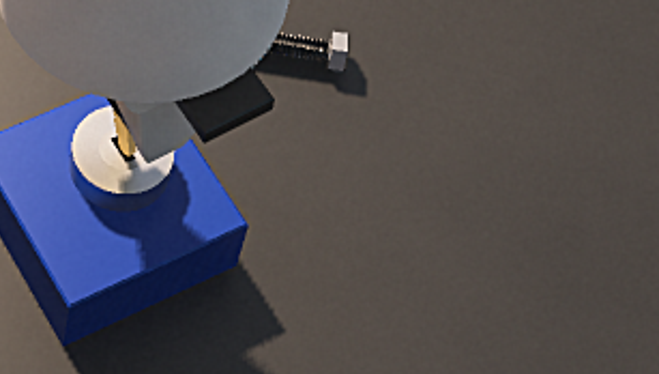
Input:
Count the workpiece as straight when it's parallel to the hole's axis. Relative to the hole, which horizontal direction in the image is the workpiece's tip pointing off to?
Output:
Right

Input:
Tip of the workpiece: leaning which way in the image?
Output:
Right

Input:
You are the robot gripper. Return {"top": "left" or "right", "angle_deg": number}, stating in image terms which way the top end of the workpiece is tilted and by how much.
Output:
{"top": "left", "angle_deg": 5.8}

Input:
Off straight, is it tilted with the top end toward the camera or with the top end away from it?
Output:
Top toward

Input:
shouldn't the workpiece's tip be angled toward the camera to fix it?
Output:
yes
